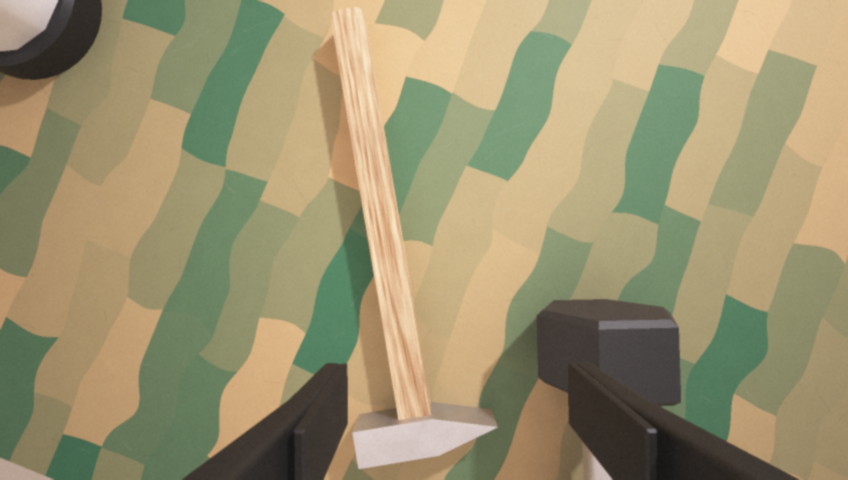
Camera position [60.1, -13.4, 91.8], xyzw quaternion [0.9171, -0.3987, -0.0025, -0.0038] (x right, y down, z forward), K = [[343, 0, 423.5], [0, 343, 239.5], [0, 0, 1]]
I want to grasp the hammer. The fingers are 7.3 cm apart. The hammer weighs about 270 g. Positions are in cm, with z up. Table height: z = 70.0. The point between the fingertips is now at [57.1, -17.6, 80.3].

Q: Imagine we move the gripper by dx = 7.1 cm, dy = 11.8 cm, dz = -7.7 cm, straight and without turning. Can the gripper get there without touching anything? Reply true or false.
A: true
